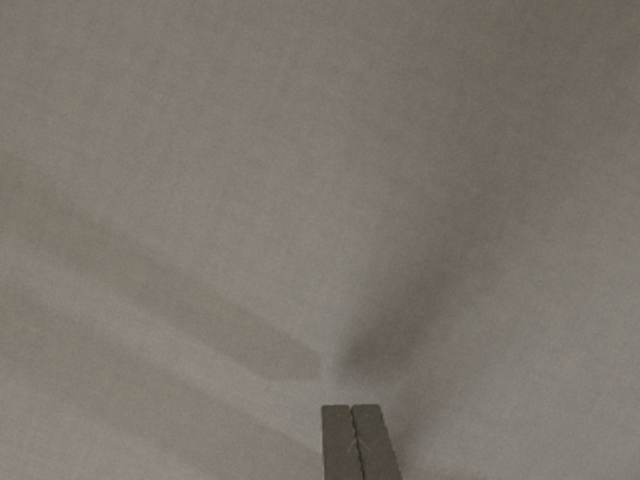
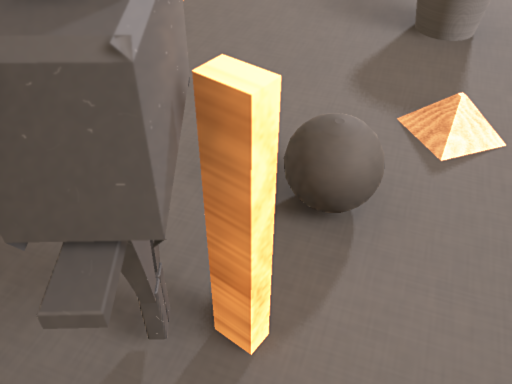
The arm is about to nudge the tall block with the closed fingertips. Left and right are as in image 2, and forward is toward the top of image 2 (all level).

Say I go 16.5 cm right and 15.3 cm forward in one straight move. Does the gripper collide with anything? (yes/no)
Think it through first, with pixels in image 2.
Path of the gripper's tip: (159, 323) to (438, 127)
Height above the table: 0.9 cm to 0.9 cm
After 0.7 cm, the body of the gripper hits the tall block at (194, 80).
Answer: yes
